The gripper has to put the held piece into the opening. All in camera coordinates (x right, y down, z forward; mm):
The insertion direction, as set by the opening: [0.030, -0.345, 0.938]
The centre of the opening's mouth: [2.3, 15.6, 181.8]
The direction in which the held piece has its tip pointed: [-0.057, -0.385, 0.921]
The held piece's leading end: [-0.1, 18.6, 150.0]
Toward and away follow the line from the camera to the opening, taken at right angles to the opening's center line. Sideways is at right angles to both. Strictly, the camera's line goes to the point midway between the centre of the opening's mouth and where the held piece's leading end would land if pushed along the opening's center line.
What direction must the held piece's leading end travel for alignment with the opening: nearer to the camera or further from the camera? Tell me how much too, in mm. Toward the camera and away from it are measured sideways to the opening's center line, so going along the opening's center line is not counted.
8 mm further
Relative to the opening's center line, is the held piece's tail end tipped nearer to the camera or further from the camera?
further
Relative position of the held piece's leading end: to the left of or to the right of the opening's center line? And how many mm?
2 mm left
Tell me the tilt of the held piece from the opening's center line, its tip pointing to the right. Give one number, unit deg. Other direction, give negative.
-5
